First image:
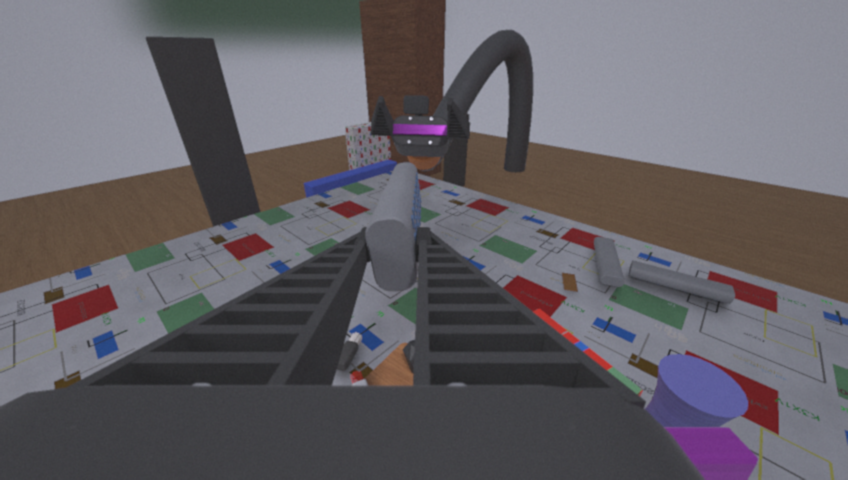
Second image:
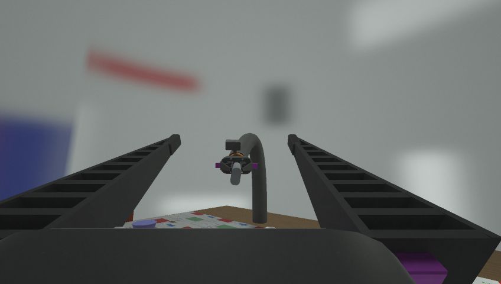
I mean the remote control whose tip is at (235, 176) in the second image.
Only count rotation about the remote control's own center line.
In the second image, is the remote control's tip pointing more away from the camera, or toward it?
Toward
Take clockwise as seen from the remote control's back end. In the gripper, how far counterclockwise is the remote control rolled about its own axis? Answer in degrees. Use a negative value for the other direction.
7.5
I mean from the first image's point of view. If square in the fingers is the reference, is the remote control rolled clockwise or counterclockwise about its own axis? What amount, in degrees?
Counterclockwise, 7.5°
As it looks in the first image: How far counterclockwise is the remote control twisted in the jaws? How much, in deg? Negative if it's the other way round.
7.5
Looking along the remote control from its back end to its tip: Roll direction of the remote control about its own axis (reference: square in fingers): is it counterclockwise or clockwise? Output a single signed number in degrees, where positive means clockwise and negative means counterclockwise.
-7.5
